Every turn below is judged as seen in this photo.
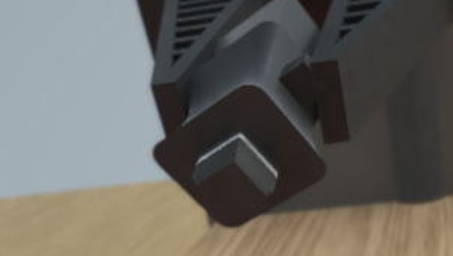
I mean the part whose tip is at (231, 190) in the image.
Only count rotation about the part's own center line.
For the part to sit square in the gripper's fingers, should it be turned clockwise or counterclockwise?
Clockwise

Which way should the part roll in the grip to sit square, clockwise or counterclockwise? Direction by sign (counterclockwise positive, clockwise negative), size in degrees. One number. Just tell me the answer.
-26
